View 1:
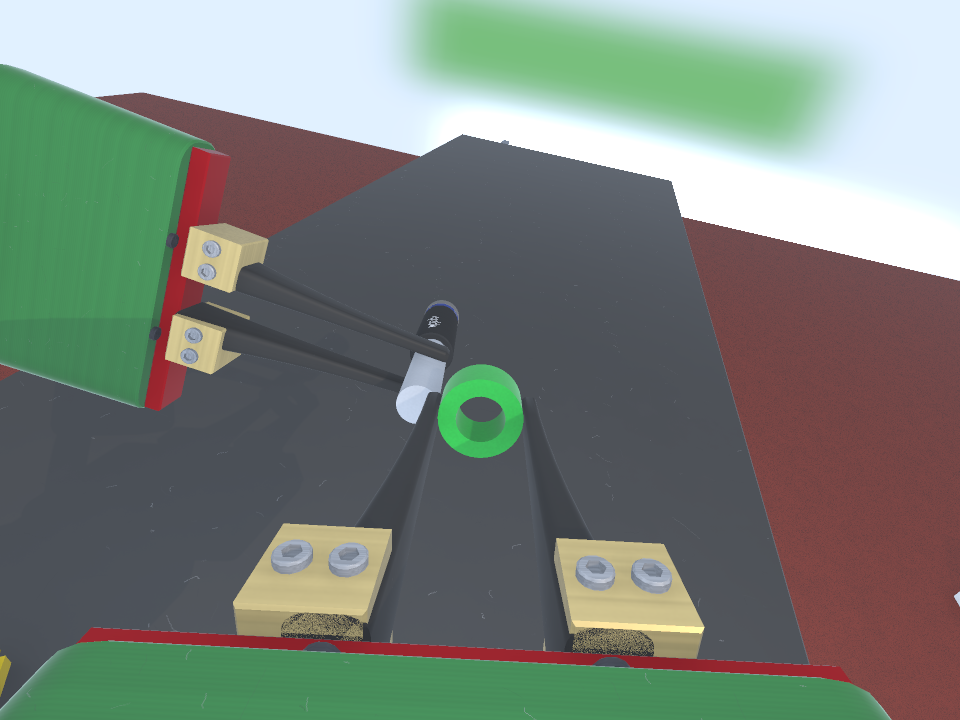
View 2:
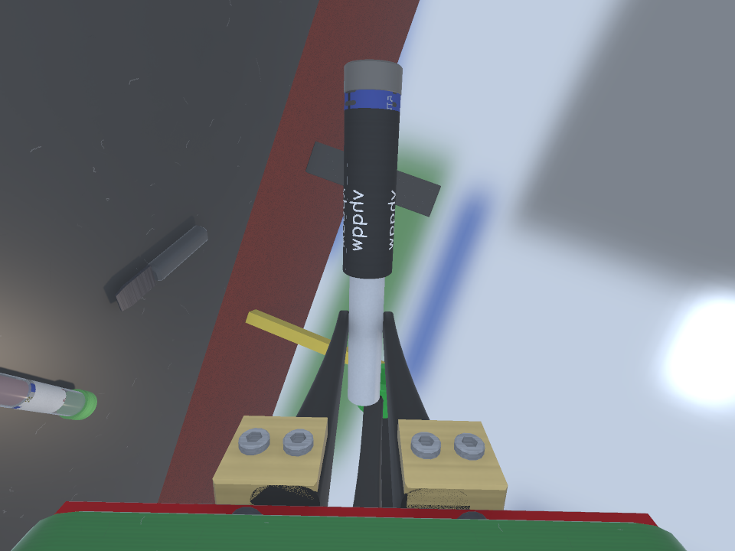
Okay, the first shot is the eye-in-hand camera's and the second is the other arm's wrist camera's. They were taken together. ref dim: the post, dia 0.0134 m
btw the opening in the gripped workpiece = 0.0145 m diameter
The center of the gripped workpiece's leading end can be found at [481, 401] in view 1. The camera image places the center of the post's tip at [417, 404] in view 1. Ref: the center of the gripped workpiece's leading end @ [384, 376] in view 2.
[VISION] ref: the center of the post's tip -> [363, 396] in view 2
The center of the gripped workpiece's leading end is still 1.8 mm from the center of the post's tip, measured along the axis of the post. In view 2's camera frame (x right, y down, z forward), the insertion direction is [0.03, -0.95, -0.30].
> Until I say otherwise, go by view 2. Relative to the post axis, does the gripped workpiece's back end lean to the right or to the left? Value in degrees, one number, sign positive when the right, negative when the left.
-0.6
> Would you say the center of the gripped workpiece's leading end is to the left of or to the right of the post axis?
Right
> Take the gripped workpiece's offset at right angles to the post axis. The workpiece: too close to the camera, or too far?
Too far
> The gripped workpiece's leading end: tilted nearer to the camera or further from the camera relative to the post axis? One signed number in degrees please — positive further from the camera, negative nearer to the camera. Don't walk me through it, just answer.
1.8
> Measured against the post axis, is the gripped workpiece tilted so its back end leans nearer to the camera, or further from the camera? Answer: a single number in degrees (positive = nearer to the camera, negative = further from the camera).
1.8
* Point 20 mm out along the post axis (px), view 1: [408, 433]
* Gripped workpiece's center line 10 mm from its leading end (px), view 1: [480, 414]
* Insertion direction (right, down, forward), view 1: [-0.02, -0.32, 0.95]
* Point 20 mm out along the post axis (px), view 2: [362, 435]
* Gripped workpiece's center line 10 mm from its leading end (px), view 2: [382, 394]
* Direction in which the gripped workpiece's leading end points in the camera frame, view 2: [0.04, -0.96, -0.27]
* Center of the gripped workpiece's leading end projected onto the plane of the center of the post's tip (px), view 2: [384, 372]
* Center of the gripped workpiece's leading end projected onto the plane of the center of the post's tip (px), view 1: [481, 399]
